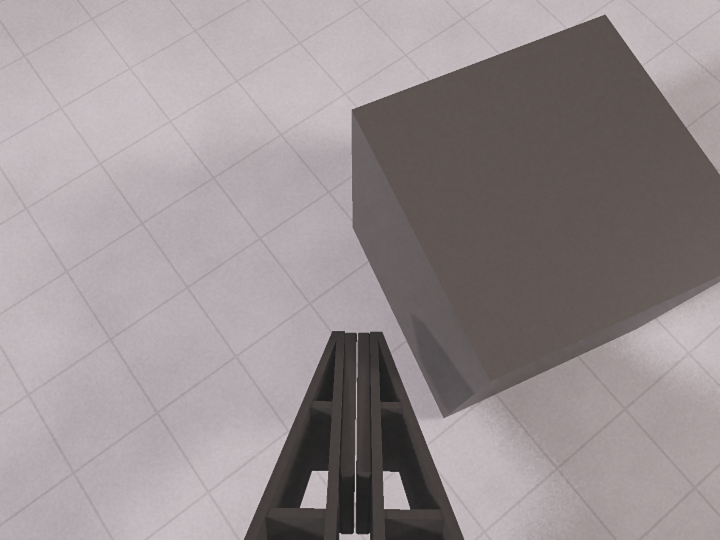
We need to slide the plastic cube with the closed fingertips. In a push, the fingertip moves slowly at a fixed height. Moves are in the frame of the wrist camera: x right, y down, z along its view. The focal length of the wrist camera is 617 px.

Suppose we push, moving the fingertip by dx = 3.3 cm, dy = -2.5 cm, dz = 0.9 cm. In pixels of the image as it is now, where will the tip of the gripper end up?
[502, 243]

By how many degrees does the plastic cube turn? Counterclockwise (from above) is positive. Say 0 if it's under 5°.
0
